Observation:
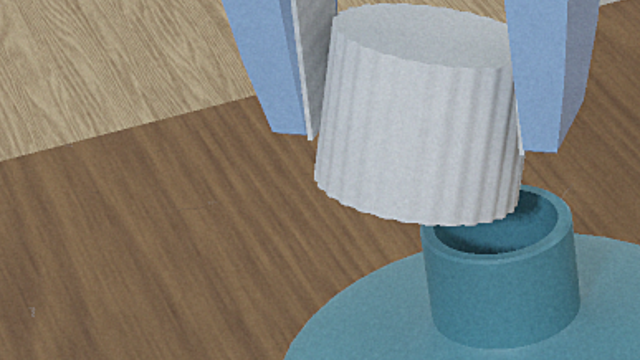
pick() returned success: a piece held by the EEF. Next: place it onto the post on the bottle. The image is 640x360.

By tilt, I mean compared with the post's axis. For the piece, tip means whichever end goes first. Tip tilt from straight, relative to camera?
10° toward the camera.
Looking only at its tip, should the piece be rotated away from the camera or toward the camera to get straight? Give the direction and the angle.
Away from the camera, 10°
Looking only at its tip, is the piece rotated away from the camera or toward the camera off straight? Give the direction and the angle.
Toward the camera, 10°
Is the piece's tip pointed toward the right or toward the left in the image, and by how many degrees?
Toward the left, 15°
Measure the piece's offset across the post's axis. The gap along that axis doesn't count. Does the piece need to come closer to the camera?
No.
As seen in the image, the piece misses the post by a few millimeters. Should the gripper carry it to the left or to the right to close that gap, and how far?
To the right, 10 mm
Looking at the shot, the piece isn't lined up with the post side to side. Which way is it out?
Left
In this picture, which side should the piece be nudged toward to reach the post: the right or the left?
It should be nudged toward the right.
